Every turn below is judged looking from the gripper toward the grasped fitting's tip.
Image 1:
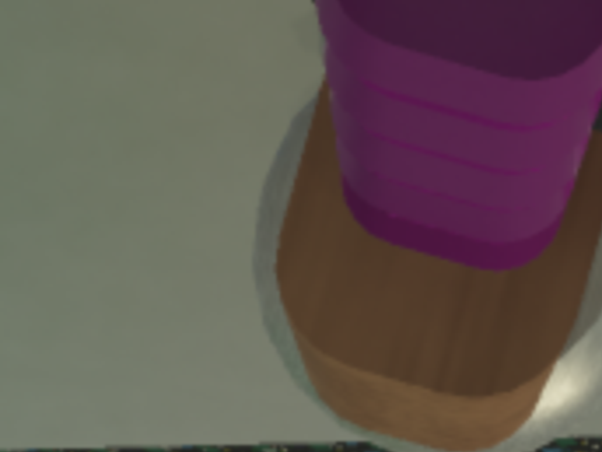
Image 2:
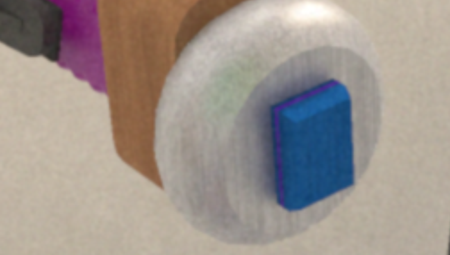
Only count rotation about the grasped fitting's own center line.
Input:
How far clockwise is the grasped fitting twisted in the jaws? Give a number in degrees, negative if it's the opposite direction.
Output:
14
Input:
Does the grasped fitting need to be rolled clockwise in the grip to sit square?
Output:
No
